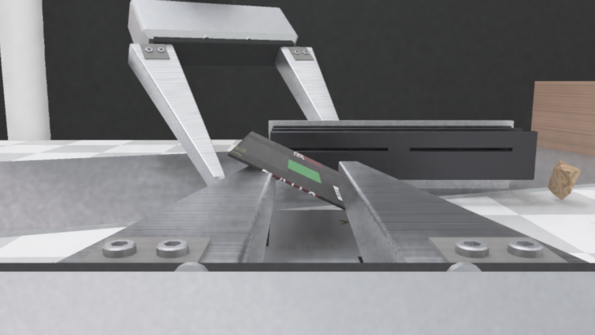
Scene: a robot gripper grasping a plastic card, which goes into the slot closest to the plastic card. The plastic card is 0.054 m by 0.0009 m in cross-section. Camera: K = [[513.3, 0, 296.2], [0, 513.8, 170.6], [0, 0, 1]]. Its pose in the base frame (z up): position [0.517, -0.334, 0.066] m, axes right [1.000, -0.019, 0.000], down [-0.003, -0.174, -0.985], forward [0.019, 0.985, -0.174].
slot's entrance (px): [337, 149]
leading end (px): [302, 155]
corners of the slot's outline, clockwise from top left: [287, 148], [386, 148], [386, 151], [287, 151]
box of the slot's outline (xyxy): [287, 148, 386, 151]
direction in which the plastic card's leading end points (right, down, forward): [0.00, -0.16, 0.99]
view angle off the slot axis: 9°
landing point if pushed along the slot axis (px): [301, 148]
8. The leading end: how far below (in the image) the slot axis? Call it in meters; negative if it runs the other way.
-0.0009
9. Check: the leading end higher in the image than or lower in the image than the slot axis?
higher
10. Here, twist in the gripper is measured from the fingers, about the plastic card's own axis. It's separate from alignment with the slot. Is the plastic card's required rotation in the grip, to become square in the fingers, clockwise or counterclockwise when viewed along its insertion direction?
Counterclockwise
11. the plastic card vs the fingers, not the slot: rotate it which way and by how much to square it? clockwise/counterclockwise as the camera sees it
counterclockwise, 25°
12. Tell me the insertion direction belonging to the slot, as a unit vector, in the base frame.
[0.02, 1.00, 0.00]
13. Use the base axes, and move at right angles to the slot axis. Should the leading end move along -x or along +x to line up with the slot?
+x
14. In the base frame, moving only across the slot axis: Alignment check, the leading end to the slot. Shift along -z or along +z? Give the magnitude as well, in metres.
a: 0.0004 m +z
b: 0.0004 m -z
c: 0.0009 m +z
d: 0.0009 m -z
d
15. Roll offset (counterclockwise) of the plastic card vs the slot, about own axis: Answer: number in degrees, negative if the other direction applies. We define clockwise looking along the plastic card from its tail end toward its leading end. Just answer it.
-25
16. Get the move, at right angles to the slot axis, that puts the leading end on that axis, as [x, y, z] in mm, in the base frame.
[19.0, -0.4, -0.9]
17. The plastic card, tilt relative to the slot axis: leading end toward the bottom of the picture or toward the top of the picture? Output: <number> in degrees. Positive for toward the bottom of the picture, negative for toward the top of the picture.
1
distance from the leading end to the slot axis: 0.0190 m
